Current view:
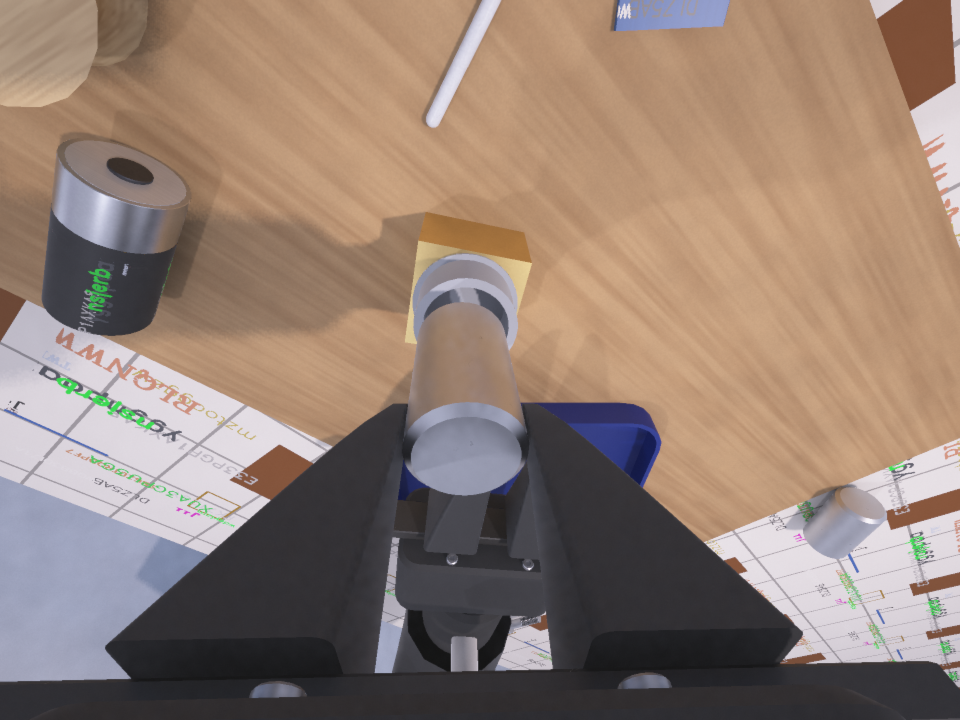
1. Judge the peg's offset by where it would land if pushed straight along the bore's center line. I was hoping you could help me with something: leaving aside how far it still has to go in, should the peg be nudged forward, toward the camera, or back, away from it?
forward
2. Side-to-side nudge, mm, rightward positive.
1.3 mm
